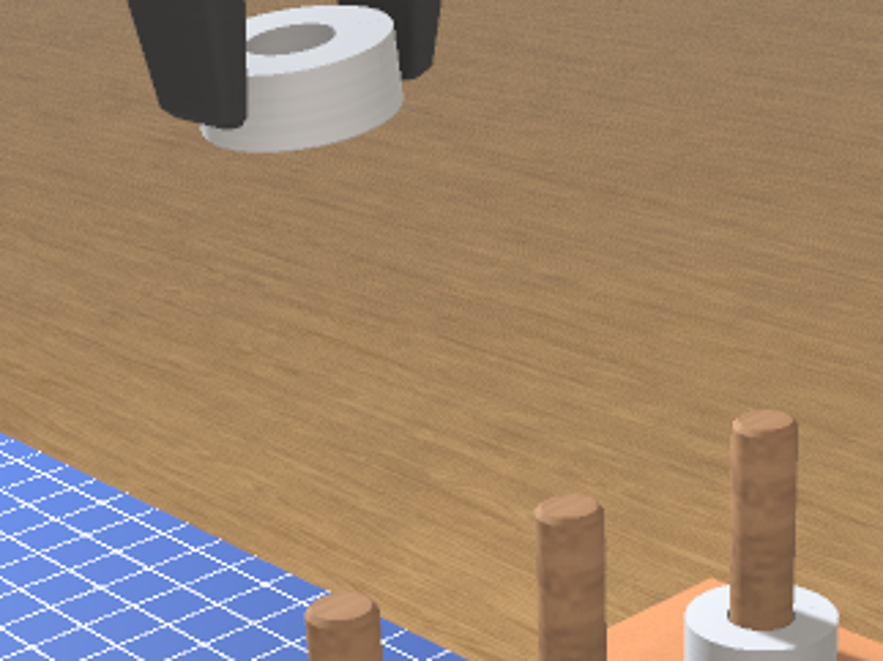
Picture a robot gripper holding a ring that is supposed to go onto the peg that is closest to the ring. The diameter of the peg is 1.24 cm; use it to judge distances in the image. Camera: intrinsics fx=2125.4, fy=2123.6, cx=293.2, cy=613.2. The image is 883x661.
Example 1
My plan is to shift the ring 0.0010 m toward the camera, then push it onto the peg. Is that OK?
Not yet. That move goes the wrong way. Tilt the ring's upper end 4 degrees right and 5 degrees away from the camera, pivoting on its leading end. Move the ring 0.0010 m away from the camera. Then guide it straight on.
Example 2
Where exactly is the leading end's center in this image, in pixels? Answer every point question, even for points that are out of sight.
(302, 114)
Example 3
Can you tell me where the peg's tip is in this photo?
(341, 606)
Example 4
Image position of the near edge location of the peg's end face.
(342, 620)
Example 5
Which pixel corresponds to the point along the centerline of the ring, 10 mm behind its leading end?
(291, 48)
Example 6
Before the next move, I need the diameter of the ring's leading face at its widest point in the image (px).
204
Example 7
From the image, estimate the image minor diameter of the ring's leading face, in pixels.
67
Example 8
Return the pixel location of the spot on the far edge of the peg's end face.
(340, 592)
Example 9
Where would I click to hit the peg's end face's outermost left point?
(310, 608)
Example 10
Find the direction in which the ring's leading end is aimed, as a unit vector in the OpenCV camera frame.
[0.15, 0.84, 0.53]
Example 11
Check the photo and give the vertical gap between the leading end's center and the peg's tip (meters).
0.0813
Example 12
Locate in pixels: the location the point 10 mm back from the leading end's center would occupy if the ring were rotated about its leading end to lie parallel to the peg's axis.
(296, 45)
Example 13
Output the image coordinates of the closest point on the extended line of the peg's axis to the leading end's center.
(302, 113)
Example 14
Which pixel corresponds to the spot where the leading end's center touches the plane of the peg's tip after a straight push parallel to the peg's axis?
(341, 609)
